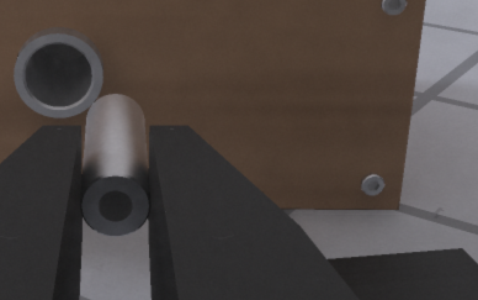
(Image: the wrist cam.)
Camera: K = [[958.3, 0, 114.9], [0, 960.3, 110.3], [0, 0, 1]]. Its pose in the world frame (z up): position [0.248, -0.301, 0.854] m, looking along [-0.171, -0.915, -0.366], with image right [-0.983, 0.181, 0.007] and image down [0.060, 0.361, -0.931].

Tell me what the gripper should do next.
Move the gripped object 9.2 mm left and 1.5 mm to the far side. Then slide it straight in.

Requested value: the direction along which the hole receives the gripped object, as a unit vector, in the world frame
[-0.18, -0.98, 0.00]

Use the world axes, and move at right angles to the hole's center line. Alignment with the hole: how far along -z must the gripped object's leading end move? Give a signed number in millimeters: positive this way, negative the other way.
+0.8

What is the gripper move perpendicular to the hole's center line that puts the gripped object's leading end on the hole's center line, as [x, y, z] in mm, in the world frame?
[9.1, -1.7, -0.8]

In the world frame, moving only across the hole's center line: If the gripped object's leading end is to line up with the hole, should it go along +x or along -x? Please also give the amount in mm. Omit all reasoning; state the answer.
9.1 mm +x
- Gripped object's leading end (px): [115, 121]
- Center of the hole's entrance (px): [58, 76]
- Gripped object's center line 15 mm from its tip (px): [115, 165]
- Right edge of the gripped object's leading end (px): [144, 123]
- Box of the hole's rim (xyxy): [25, 44, 91, 107]
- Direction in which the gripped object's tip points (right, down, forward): [0.00, -0.37, 0.93]

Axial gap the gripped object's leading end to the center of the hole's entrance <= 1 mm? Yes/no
No
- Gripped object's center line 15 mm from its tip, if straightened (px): [115, 165]
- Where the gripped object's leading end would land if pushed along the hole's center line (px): [115, 72]
